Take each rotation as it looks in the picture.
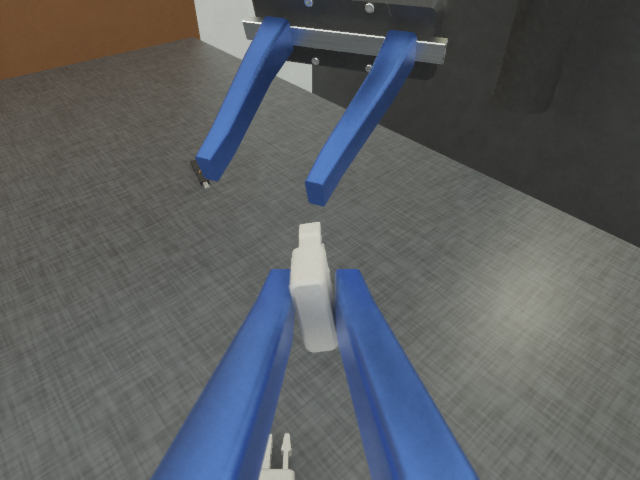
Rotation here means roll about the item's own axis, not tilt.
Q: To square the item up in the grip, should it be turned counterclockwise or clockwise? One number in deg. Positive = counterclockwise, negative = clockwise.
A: -9.6
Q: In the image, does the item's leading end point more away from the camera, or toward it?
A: Away
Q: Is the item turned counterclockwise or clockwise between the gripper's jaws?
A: Counterclockwise
